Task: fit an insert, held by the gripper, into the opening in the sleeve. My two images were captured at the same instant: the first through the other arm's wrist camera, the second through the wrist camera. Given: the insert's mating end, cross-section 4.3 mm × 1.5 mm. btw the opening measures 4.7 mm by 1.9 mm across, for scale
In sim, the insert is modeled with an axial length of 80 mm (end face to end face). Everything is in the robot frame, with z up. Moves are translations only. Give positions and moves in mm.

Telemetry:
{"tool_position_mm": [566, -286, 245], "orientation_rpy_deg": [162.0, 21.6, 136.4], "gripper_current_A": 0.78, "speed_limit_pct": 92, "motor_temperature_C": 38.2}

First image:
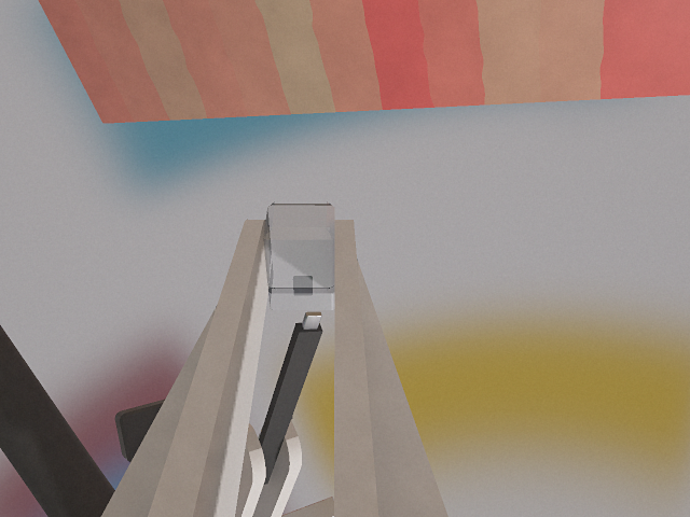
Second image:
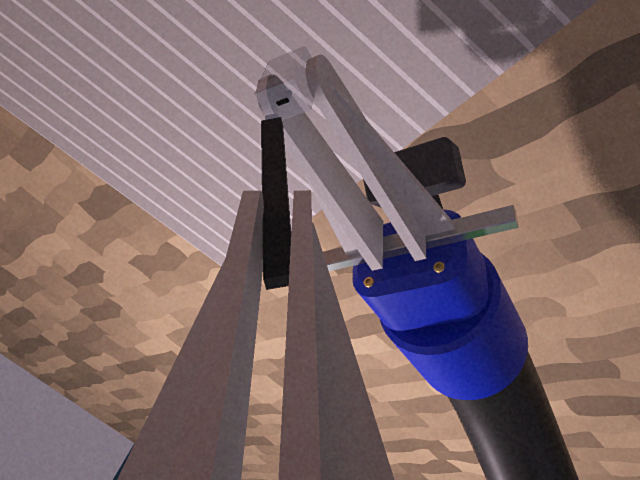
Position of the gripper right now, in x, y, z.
[566, -286, 245]

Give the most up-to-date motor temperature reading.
38.2 C
